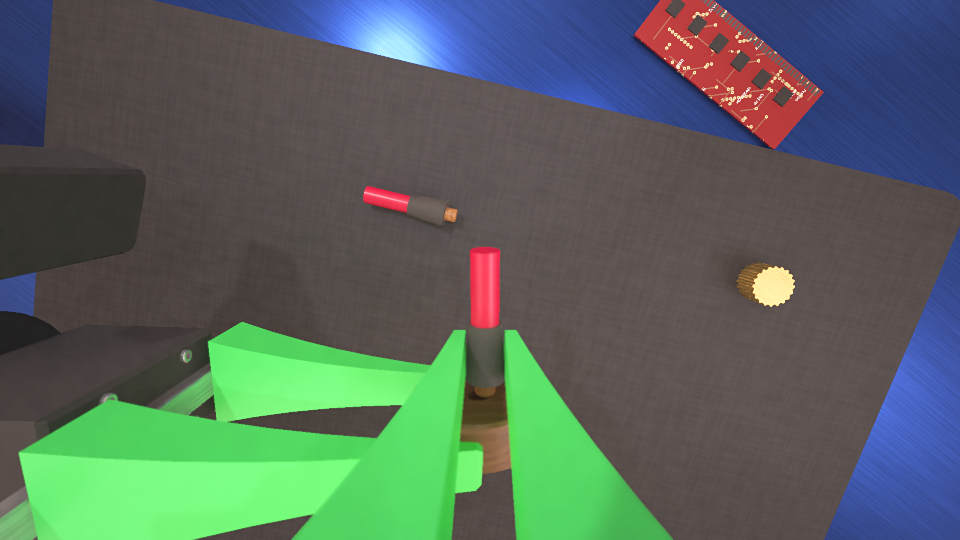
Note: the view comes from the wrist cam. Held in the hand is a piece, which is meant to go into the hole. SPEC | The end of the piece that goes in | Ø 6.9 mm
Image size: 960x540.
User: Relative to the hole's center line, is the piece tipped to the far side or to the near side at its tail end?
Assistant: Near side
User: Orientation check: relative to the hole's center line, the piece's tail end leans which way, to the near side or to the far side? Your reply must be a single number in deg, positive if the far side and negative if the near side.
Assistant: -5
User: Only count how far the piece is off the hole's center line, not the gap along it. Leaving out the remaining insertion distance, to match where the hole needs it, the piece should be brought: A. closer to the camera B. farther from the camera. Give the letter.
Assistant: A
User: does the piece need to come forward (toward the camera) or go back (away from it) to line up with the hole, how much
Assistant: forward, 1 mm
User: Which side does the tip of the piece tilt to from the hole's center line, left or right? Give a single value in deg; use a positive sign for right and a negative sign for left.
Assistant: -1
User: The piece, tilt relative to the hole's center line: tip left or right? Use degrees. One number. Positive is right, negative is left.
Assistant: -1
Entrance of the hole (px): (478, 394)
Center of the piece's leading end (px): (485, 391)
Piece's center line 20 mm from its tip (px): (485, 337)
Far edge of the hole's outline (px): (478, 389)
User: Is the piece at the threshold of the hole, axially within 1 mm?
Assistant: Yes
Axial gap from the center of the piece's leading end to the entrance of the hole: 1 mm
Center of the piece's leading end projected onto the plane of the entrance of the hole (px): (485, 392)
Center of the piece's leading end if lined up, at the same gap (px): (478, 393)
